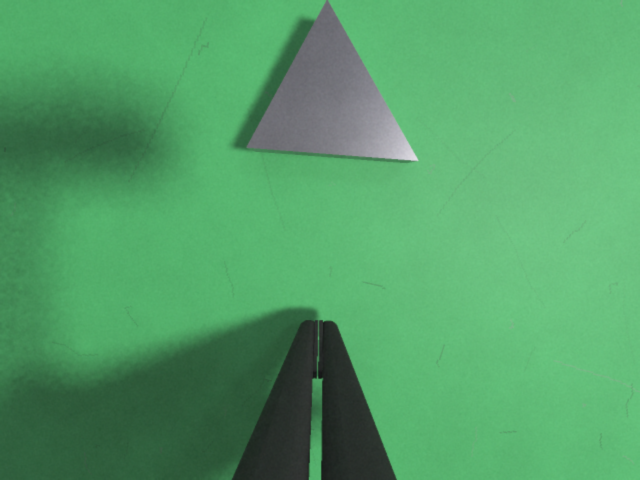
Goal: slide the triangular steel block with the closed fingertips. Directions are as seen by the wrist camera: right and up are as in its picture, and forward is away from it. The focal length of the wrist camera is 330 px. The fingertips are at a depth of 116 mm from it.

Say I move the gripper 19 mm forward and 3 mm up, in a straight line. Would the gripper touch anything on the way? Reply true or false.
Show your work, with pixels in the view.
Path of the gripper's tip: (318, 323) to (319, 303)
Height above the table: 9 mm to -10 mm
After 9 mm, a finger hits the table at (316, 317).
Answer: true

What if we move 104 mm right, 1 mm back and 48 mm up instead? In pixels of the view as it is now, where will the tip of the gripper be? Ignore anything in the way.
(620, 184)

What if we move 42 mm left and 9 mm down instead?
(199, 350)

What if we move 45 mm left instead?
(190, 323)

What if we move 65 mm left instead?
(132, 323)
